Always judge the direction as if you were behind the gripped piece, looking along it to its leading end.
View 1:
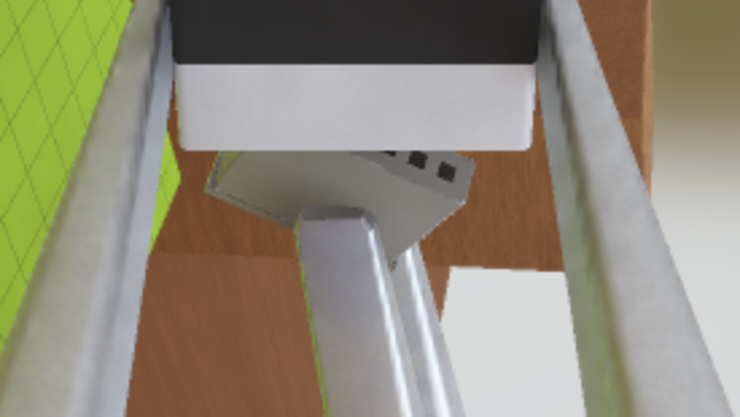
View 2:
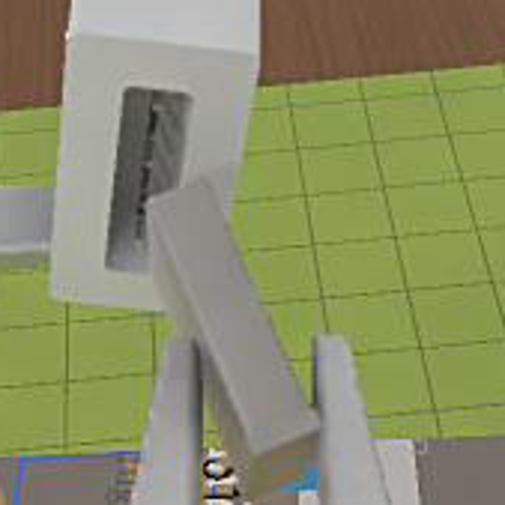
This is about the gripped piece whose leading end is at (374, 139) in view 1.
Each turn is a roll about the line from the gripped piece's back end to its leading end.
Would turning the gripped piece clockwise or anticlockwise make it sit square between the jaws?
anticlockwise
